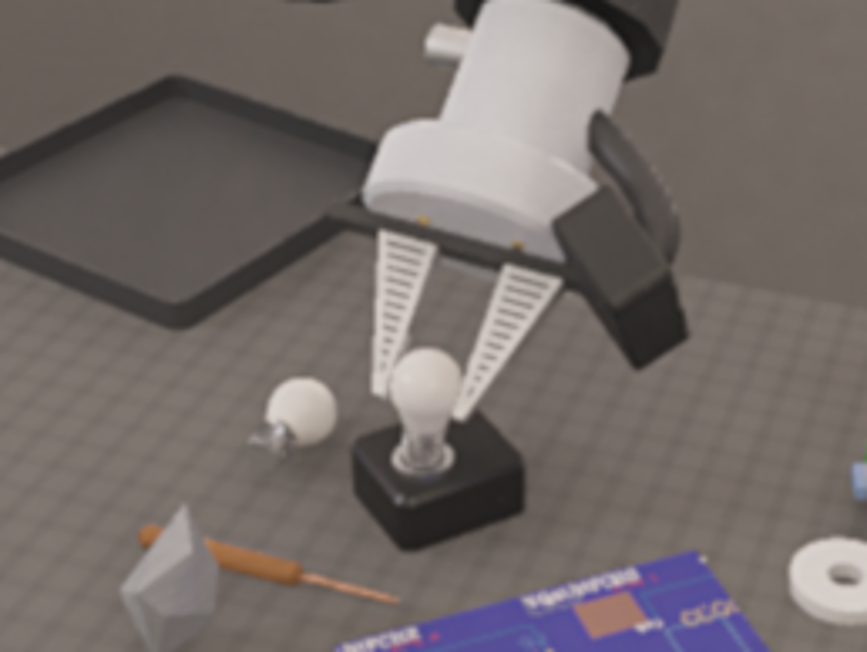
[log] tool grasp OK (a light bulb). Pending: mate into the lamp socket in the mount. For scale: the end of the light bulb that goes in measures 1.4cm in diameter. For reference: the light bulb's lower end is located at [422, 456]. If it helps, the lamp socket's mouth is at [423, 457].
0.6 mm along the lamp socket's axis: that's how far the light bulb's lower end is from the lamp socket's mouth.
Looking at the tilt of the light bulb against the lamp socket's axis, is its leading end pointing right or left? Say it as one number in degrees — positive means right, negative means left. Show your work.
Leading end at [422, 456]
30 mm back along its center line: [427, 384]
If it were straight, that would be at [420, 384]
The difference has a component of 6.9 px right
At about 3.02 px/mm, that's 6.9 / 3.02 = 2.3 mm
Its back end leans asin(2.3 / 30) = 4° that way, so its leading end points left
So: -4

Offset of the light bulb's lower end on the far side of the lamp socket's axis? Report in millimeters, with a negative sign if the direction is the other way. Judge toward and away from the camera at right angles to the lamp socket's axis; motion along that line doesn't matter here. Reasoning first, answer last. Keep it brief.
Leading end at [422, 456], lamp socket at [423, 457]
Gap along the axis ≈ 0.6 mm
Pushed straight in, it lands at [422, 457]
Its miss has a component of 0.4 px towards the camera
Scale that way ≈ 1.75 px/mm
Offset = 0.4 / 1.75 = 0.2 mm
So: -0.2

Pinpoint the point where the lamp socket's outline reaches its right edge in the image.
[445, 456]

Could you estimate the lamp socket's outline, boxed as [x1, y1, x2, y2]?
[400, 443, 445, 470]

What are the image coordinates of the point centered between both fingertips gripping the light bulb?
[419, 407]

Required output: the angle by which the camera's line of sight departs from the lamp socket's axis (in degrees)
53°

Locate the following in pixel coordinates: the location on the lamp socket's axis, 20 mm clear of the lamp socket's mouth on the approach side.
[421, 409]

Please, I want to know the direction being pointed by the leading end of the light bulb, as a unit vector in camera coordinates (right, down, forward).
[-0.12, 0.81, 0.57]
